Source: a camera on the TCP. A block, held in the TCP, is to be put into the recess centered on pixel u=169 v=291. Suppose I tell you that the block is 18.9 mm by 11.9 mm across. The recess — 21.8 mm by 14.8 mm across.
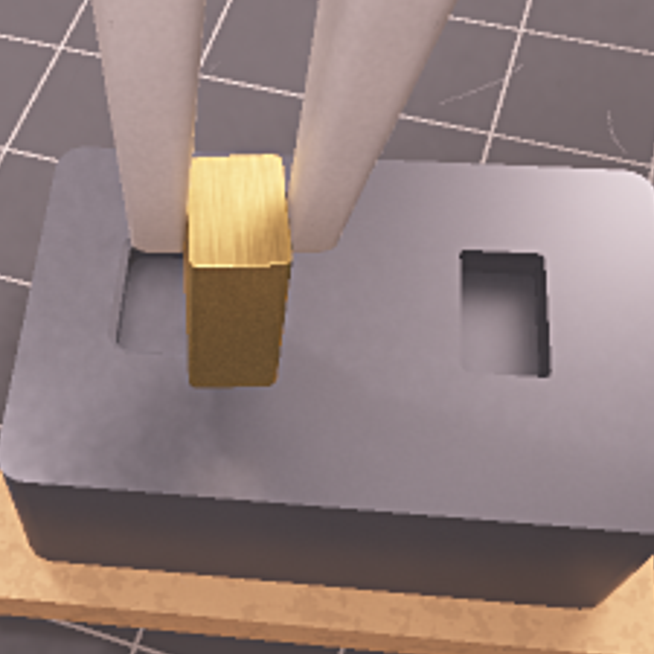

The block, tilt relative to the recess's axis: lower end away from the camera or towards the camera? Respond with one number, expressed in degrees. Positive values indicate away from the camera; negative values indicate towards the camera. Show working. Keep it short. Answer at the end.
If it were straight, the block would be seen about 37° from end-on
It's seen about 42° from end-on
Its top leans 42 - 37 = 5° away from the camera, so its lower end points towards the camera
So: -5
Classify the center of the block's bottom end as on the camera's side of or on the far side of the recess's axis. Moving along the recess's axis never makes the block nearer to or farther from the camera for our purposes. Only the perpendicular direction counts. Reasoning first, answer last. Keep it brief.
Lower end at (229,334), recess at (169,291)
Gap along the axis ≈ 9.3 mm
Pushed straight in, it lands at (227,373)
Its miss has a component of 82.6 px towards the camera
Scale that way ≈ 5.39 px/mm
Offset = 82.6 / 5.39 = 15.3 mm
So: camera's side
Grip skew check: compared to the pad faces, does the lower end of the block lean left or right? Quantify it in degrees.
3° right
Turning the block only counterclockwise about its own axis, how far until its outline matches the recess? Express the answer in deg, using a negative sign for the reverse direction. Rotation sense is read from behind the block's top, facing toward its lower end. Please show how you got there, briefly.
Across its lower end, its midline runs from (186,336) to (272,333)
Matched to the recess, that would run from (187,332) to (272,337)
So it's rolled about 7° counterclockwise
So: -7
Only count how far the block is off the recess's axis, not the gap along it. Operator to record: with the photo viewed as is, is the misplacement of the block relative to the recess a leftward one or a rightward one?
Rightward
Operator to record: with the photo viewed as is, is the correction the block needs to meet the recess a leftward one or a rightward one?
Leftward
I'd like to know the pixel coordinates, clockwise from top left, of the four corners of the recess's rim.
(130,234), (223,239), (210,352), (113,346)
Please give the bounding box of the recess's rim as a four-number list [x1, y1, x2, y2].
[113, 234, 223, 352]
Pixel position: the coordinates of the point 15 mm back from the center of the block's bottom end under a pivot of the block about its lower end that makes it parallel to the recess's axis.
(233,260)
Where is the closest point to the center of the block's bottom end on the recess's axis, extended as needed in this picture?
(167,249)
